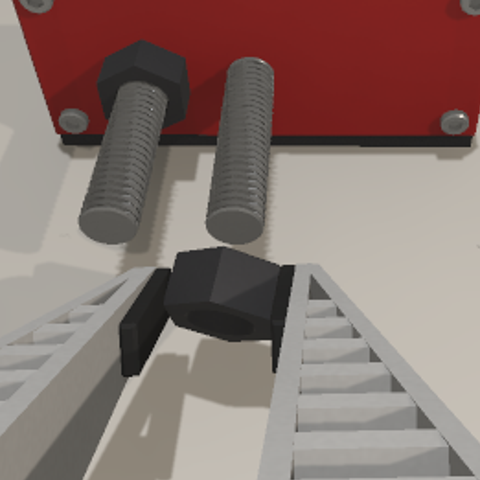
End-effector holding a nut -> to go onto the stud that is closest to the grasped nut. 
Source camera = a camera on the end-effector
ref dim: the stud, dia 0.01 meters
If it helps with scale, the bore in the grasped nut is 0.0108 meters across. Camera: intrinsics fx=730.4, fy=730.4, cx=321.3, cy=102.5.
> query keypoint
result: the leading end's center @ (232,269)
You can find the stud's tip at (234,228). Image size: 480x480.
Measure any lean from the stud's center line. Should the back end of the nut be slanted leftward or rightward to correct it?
It should be slanted rightward.
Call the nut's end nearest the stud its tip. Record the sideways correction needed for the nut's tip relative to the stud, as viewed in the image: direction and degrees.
Left, 7°
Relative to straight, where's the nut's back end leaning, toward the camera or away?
It's leaning away from the camera.
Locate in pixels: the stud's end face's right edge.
(263,230)
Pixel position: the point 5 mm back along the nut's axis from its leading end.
(225,300)
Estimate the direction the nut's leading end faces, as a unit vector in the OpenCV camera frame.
[0.15, -0.81, 0.56]
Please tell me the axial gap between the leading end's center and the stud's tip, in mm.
8.6 mm
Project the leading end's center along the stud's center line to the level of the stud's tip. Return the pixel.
(237,226)
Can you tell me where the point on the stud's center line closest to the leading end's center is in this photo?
(230,271)
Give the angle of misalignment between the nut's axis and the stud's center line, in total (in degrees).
16 degrees
